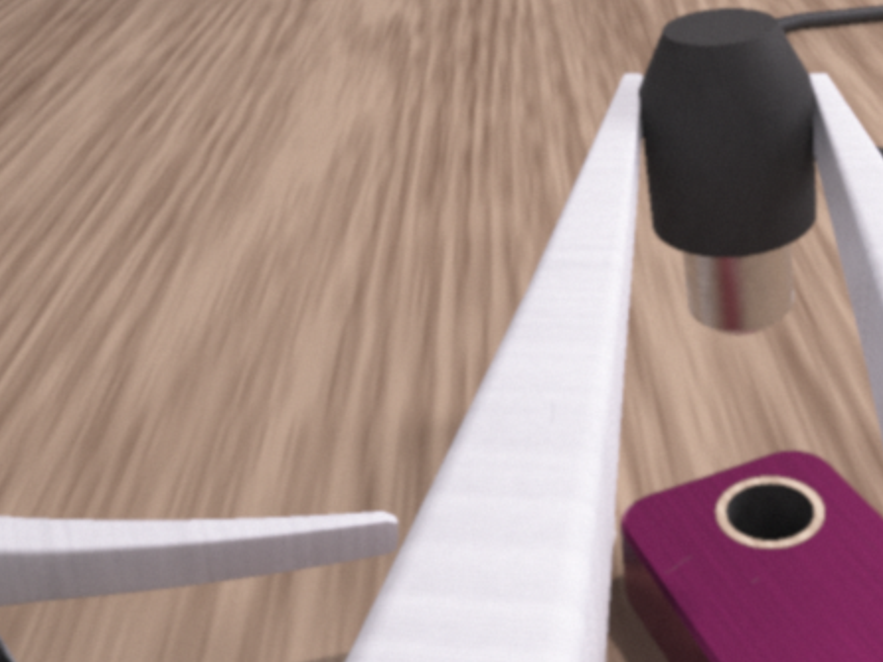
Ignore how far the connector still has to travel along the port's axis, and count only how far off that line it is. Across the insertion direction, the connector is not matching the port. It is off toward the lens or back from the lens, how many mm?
Toward the lens, 8.9 mm.

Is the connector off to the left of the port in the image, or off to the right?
It's off to the left.

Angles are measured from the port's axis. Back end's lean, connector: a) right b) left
b
